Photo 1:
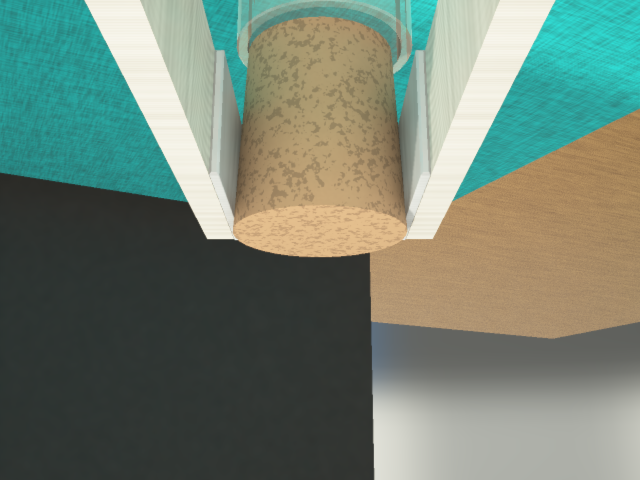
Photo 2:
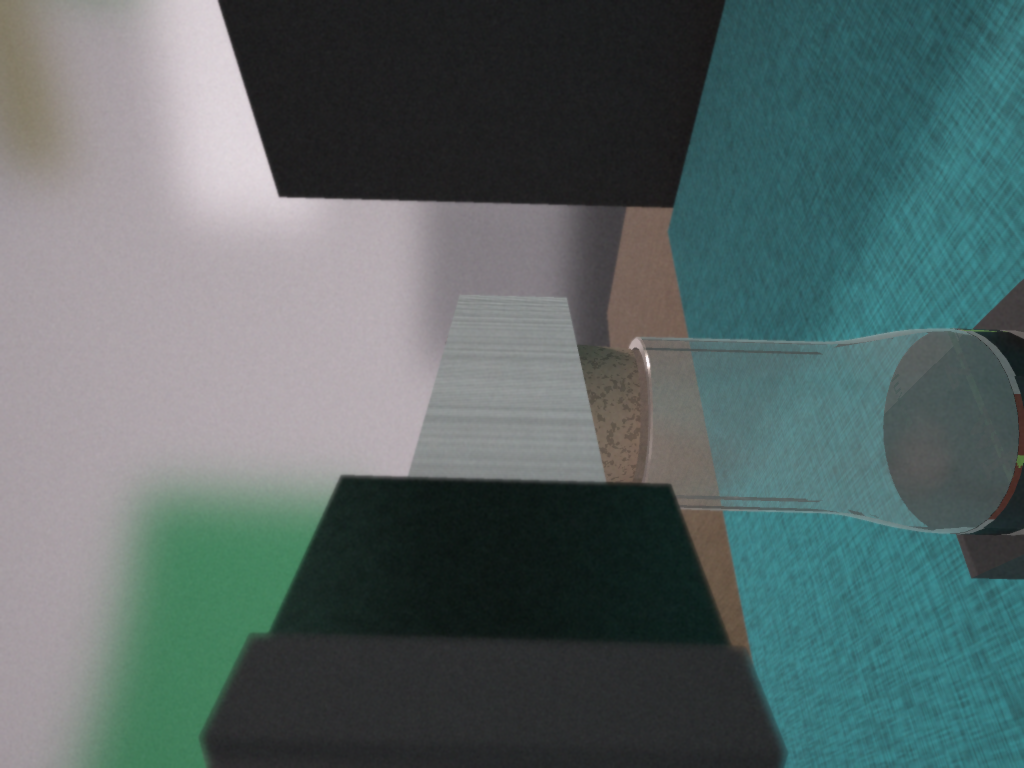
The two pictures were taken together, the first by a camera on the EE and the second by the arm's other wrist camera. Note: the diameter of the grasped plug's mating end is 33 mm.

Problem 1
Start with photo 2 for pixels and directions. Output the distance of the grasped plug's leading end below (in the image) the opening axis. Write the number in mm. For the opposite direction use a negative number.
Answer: -0.9

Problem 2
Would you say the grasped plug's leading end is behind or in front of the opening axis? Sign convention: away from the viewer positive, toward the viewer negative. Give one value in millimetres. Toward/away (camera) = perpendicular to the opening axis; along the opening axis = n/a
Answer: -0.5

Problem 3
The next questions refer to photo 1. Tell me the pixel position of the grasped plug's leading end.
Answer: [319, 57]

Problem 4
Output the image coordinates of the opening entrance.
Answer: [324, 52]

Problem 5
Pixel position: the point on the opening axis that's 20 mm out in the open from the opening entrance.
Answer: [324, 136]

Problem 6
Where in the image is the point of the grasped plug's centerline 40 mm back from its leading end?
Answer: [319, 234]

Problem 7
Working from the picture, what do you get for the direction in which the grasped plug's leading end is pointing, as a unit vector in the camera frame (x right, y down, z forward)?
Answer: [0.00, -0.96, 0.29]

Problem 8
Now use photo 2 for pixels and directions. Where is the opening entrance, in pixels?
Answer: [632, 421]

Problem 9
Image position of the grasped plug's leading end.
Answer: [626, 417]

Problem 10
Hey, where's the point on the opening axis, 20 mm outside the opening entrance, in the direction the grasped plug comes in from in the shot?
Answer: [543, 419]

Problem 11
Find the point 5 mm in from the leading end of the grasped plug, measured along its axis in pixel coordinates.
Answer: [604, 417]

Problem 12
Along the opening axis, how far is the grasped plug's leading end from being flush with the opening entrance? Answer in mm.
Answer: 1.4 mm

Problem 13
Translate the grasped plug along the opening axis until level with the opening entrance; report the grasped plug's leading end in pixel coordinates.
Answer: [633, 417]

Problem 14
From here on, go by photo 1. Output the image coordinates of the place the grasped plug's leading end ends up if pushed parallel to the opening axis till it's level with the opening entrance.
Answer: [319, 52]
